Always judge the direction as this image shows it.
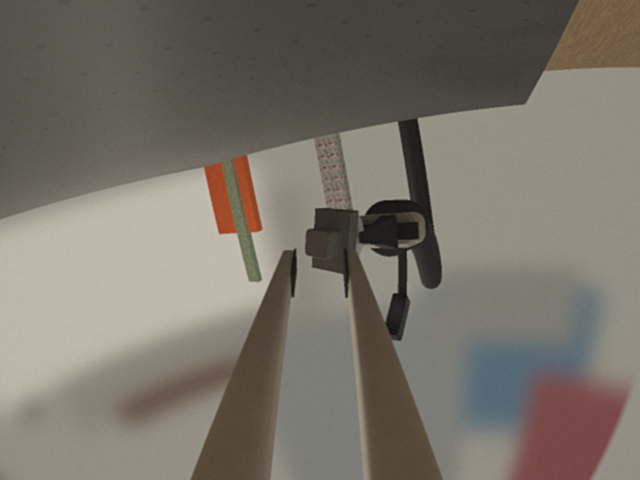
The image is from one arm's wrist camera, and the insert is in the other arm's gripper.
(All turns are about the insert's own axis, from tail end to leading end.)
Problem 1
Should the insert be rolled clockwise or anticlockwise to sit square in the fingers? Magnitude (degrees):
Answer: Anticlockwise, 10 deg
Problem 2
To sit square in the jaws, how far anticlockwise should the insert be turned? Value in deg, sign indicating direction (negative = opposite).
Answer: +10
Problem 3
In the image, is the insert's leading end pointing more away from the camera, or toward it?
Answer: Toward
